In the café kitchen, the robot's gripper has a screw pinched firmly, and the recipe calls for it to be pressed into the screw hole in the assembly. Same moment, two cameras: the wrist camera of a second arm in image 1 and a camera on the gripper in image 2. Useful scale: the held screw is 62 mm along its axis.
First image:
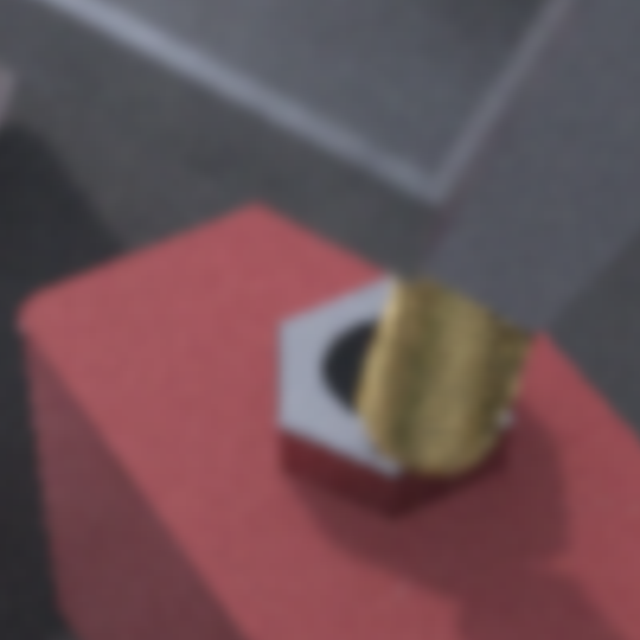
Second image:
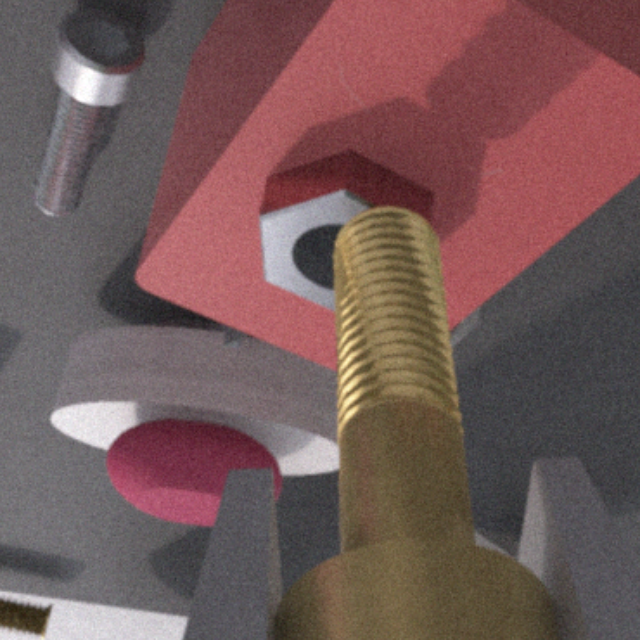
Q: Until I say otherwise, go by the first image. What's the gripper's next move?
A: Tilt the screw's tail end 9° left and 12° away from the camera, pivoting on its tip. Shift the screw 3.1 mm left and 7.2 mm away from the camera. Then push it straight in.
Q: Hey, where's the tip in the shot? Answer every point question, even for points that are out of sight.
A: (427, 412)
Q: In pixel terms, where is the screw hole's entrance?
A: (392, 368)
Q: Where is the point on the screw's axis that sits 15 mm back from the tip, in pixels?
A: (462, 318)
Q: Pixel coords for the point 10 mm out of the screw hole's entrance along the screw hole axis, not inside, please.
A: (395, 285)
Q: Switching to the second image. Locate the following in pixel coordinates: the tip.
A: (386, 247)
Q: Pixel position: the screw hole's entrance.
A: (343, 259)
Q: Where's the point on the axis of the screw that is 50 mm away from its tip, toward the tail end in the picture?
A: (413, 615)
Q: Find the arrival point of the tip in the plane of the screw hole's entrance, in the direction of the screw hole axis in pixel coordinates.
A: (388, 229)
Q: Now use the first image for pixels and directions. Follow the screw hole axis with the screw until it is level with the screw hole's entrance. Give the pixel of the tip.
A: (426, 433)
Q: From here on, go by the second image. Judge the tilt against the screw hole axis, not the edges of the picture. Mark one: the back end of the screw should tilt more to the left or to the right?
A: left
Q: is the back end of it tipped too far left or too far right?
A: right
